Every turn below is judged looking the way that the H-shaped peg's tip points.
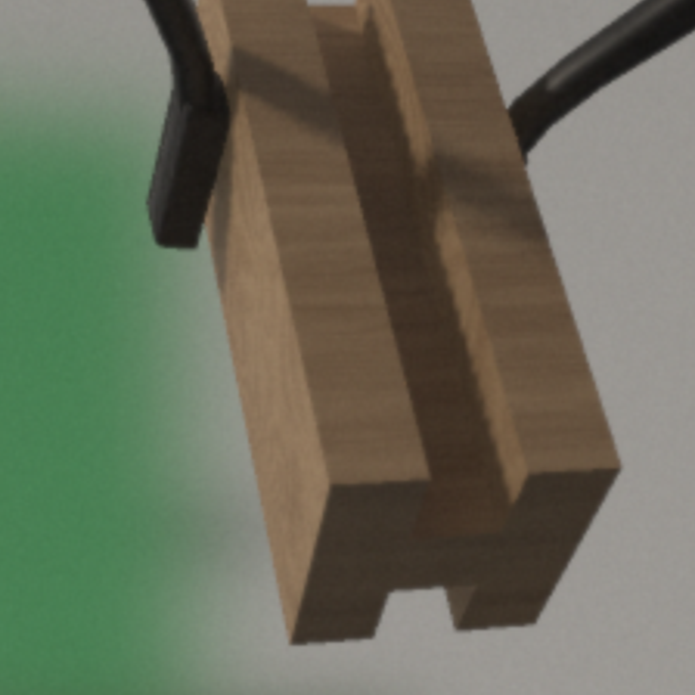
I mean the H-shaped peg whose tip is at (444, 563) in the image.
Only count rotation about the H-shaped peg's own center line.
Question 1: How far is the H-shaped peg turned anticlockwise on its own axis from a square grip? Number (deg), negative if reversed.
-9.6
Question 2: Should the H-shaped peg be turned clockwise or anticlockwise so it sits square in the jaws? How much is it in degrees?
anticlockwise, 9.6 deg
